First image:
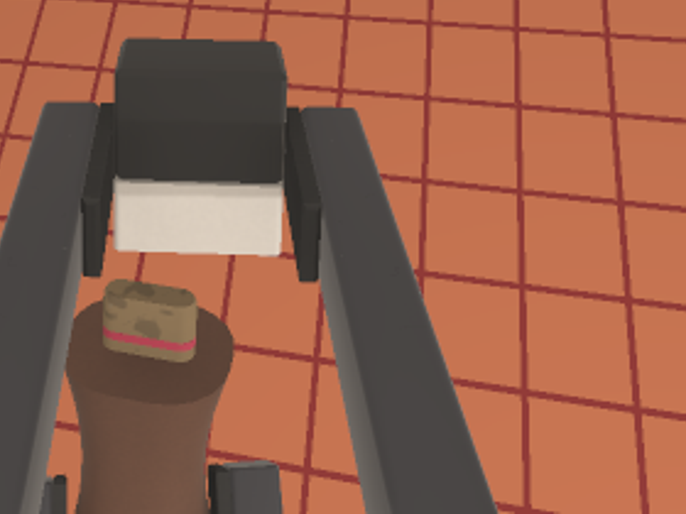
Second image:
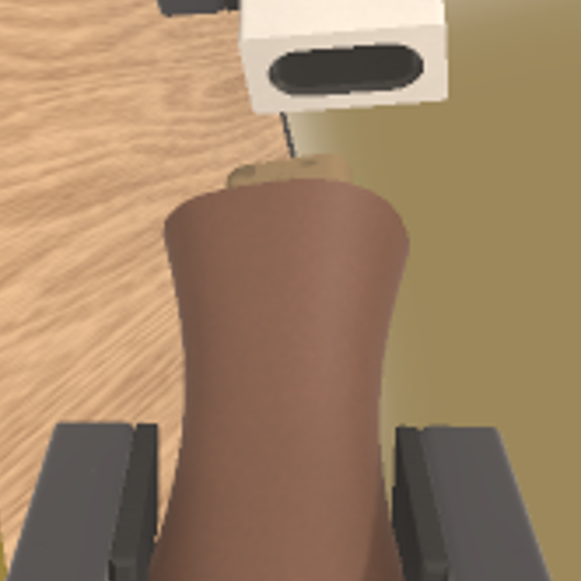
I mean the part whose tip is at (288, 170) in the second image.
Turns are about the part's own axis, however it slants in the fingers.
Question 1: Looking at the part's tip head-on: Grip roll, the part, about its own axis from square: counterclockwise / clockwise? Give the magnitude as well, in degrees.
18 degrees clockwise
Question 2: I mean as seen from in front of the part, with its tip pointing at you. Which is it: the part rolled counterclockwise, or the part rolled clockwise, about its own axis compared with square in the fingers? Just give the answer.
clockwise
